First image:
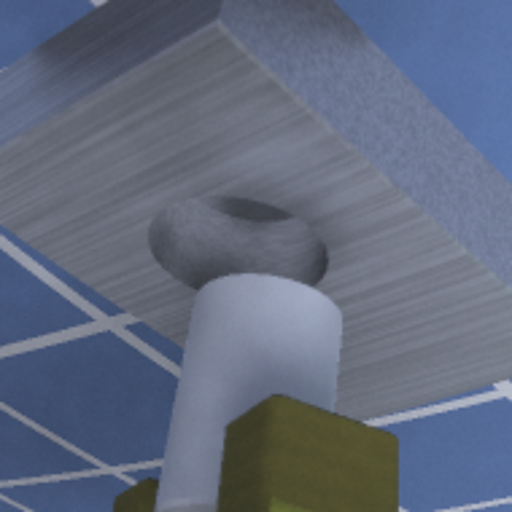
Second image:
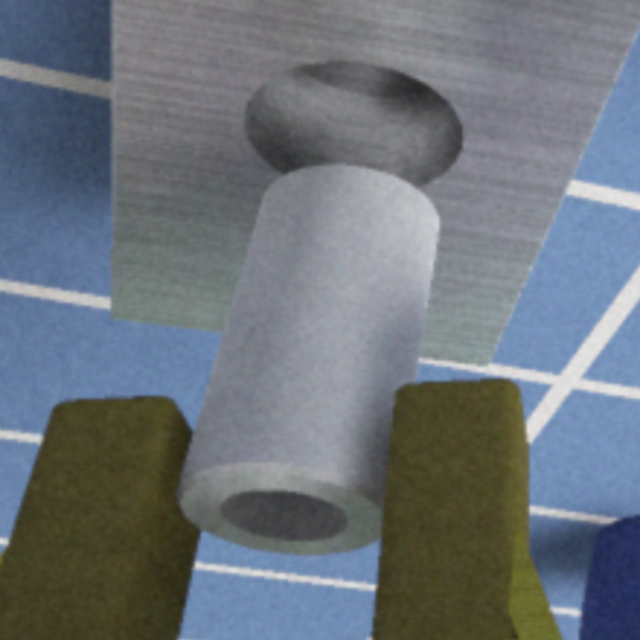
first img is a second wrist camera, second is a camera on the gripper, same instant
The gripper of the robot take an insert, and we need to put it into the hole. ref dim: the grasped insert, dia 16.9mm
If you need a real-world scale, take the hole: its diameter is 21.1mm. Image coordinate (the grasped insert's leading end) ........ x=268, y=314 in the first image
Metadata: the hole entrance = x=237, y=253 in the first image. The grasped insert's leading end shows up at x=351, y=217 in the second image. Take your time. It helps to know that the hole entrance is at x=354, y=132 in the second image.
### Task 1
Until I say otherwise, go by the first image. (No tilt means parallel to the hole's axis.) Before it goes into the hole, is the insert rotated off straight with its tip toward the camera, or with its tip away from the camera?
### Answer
It's rotated with its tip toward the camera.

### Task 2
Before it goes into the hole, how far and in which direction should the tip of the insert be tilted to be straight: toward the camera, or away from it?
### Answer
2° away from the camera

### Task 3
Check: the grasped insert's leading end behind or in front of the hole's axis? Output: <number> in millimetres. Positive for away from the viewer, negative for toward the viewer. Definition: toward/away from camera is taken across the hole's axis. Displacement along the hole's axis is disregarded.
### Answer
2.5

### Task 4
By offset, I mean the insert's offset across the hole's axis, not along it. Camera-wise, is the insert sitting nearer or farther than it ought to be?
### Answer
farther
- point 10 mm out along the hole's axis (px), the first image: x=224, y=326
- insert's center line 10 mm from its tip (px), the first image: x=256, y=391
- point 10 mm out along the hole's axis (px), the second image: x=336, y=224
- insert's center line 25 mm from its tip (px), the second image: x=288, y=500
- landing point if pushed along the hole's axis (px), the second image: x=360, y=164
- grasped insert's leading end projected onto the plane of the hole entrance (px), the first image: x=274, y=271
